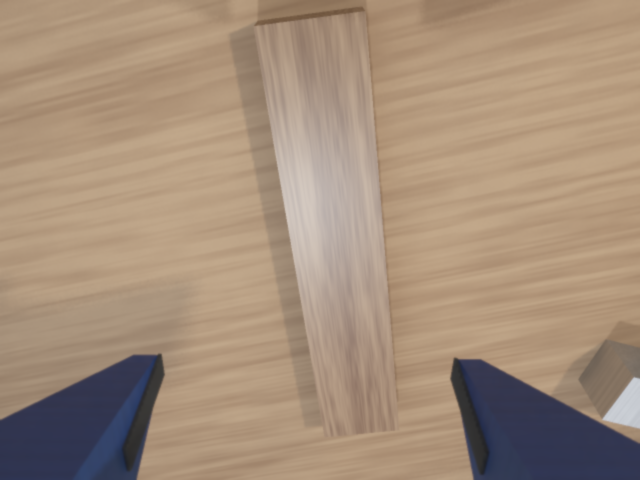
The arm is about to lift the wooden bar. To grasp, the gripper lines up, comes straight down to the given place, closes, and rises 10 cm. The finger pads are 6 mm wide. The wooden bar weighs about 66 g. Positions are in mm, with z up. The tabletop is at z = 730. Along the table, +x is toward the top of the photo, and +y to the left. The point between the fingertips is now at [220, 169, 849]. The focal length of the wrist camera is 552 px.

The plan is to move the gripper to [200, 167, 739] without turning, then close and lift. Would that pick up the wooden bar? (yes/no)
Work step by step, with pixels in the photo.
Open fingertips: [239, 218] and [393, 221]
Their height above the table: 9 mm
Way in: clear.
The fingers overlap it by 6 mm from their tips.
Width at the pads: 39 mm
Once gripped, the pads press on it about 10° from head-on.
Weight: about 66 g
Center of mass: [340, 259], 19 mm horizontally from the middle of where it's gripped
The pads can hold that.
Answer: yes

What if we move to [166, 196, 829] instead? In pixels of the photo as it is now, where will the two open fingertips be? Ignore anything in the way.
[114, 459] and [327, 461]

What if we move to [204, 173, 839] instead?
[168, 387] and [422, 390]

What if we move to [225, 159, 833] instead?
[221, 299] and [484, 303]

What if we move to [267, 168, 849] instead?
[134, 157] and [488, 164]

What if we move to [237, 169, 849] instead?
[151, 296] and [461, 301]

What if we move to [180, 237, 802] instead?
[8, 362] and [201, 365]

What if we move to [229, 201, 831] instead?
[41, 282] and [307, 287]

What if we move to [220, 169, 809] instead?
[197, 268] and [421, 272]
